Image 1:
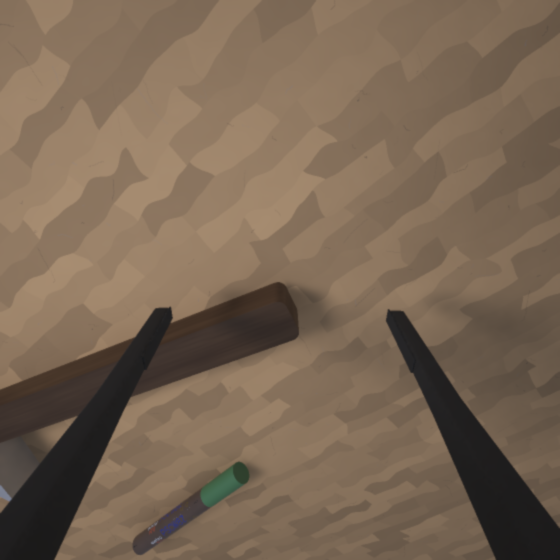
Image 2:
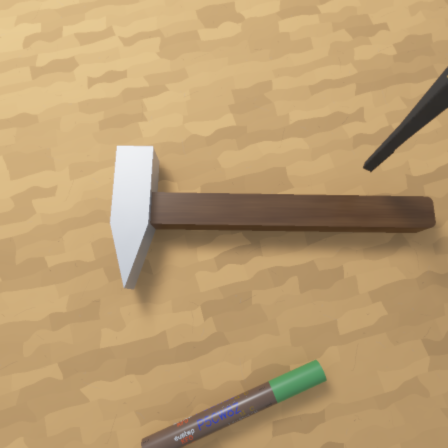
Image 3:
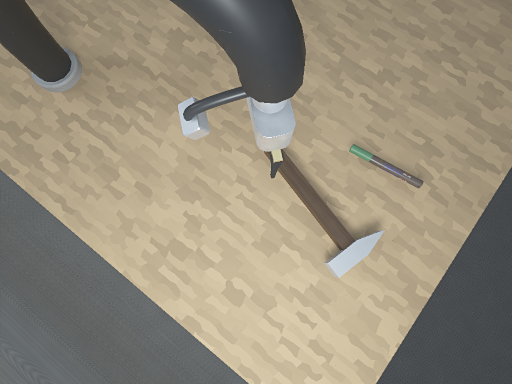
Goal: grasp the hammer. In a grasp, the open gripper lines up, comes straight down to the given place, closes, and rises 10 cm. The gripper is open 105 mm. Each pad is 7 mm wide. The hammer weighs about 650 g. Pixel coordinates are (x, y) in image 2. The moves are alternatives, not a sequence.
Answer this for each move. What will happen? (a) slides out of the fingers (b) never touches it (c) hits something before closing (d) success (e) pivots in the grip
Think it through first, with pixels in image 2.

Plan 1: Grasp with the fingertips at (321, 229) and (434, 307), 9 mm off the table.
Way in: a finger hits the hammer at (324, 226).
Answer: c

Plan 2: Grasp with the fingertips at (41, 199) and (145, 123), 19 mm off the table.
Way in: clear.
Between the pads: nothing. They close 4 mm to the side of it.
Answer: b
